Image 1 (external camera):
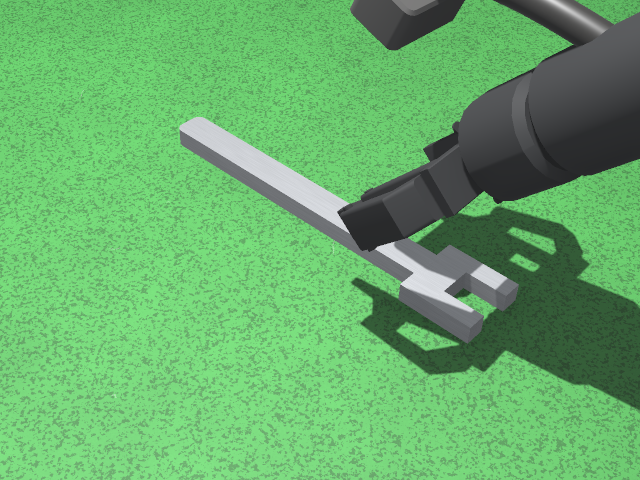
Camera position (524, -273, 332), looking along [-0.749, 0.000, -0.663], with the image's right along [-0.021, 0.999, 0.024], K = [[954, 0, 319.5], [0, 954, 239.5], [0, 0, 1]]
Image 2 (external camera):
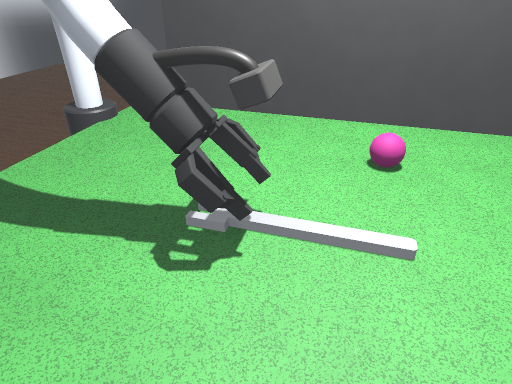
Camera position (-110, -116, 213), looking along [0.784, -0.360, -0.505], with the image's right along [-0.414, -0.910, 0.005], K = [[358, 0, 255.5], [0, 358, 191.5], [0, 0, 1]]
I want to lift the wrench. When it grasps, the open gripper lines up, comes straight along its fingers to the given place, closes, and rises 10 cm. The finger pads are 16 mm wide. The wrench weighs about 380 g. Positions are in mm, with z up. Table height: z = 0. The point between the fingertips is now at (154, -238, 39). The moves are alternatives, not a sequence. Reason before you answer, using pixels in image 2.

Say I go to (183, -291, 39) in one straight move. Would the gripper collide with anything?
Path of the gripper's tip: (256, 195) to (291, 172)
Height above the table: 39 mm to 39 mm
Nothing is in the way.
Answer: No.

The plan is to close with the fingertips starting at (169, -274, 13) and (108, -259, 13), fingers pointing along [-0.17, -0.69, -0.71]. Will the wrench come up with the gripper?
Open fingertips: (281, 202) and (298, 239)
Their height above the table: 13 mm
Way in: clear.
The fingers overlap it by 4 mm from their tips.
They meet a corner or a slope.
That's too steep for friction to hold.
Answer: No

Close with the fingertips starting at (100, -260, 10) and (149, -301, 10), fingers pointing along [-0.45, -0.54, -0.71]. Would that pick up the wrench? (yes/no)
Open fingertips: (304, 246) and (313, 209)
Their height above the table: 10 mm
Way in: clear.
The fingers overlap it by 9 mm from their tips.
Width at the pads: 17 mm
Once gripped, the pads press on it head-on.
Weight: about 380 g
Center of mass: (286, 226)
The pads can hold that.
Answer: yes

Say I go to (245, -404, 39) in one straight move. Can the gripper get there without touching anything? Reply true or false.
Path of the gripper's tip: (256, 195) to (342, 136)
Height above the table: 39 mm to 39 mm
Nothing is in the way.
Answer: true

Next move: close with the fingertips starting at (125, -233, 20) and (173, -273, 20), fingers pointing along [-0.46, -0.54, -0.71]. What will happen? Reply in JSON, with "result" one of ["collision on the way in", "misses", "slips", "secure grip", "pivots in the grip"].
Open fingertips: (264, 229) and (279, 195)
Their height above the table: 20 mm
Way in: clear.
Between the pads: nothing. They close 6 mm short of it.
Answer: {"result": "misses"}
